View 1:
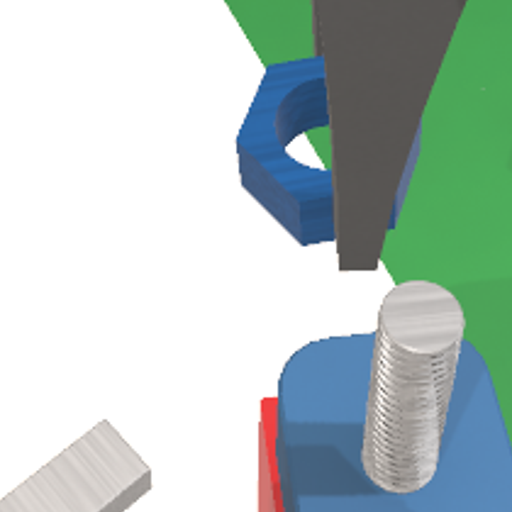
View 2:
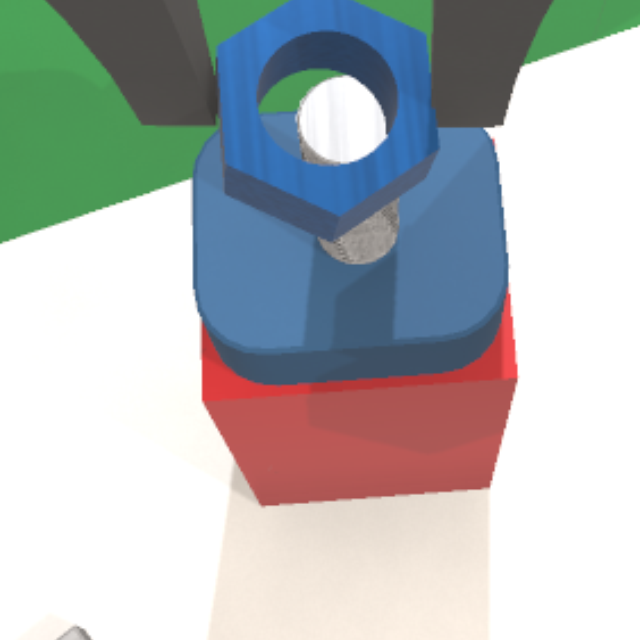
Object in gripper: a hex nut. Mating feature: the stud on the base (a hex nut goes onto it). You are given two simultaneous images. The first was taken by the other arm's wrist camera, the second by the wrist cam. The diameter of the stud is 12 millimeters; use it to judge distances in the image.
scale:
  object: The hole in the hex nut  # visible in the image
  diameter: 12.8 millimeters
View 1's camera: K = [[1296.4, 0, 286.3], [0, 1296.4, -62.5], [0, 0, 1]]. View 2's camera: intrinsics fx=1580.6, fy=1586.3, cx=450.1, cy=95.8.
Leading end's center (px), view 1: (331, 169)
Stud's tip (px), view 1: (421, 314)
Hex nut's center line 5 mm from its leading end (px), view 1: (330, 146)
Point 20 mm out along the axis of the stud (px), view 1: (436, 223)
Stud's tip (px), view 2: (346, 119)
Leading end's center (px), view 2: (320, 131)
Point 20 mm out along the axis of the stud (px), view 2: (338, 46)
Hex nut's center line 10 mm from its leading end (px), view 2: (327, 97)
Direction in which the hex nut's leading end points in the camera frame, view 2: [-0.14, 0.33, 0.93]
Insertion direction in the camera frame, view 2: [-0.02, 0.40, 0.92]
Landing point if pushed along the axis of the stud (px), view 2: (334, 230)
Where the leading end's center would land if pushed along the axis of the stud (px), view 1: (320, 312)

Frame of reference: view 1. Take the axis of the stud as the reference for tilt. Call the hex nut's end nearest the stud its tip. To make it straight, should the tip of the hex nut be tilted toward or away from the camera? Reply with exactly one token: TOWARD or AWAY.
TOWARD

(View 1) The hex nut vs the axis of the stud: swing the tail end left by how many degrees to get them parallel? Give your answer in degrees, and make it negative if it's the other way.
-2

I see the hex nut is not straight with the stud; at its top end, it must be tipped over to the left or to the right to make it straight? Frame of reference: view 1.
It must be tipped to the right.

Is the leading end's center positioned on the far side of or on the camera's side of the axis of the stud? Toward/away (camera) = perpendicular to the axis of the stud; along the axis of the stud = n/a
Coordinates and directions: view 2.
Camera's side

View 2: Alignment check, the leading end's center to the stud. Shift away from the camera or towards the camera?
Away
